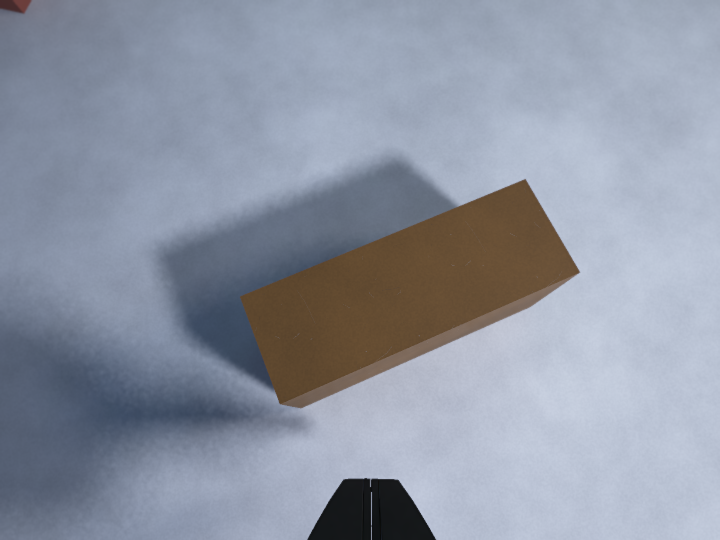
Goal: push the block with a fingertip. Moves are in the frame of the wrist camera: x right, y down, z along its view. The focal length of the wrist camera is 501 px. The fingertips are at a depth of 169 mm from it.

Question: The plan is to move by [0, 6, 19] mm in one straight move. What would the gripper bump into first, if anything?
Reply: Nothing

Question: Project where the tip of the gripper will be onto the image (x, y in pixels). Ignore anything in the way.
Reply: [370, 477]

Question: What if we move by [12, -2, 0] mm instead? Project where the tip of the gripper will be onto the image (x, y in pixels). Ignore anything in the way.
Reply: [407, 476]

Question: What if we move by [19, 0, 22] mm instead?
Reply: [420, 458]

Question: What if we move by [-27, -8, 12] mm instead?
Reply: [295, 448]

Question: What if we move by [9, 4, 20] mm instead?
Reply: [393, 471]

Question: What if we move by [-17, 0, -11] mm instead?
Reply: [317, 497]

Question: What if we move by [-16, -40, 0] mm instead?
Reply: [324, 364]

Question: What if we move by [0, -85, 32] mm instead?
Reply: [369, 239]

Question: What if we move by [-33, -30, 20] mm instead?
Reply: [281, 382]
